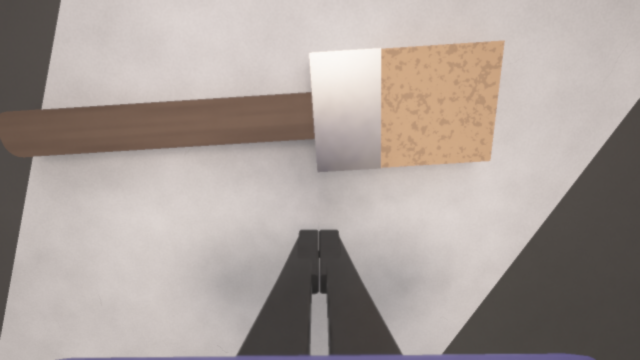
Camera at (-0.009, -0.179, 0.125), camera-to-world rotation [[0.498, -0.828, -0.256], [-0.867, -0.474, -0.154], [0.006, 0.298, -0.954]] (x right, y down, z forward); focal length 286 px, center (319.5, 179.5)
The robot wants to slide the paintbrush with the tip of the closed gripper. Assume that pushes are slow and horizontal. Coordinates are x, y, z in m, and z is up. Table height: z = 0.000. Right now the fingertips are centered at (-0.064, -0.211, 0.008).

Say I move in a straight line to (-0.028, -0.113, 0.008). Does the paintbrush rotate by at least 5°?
Yes

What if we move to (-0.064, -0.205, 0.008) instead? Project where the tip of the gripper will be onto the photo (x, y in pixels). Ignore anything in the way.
(306, 231)
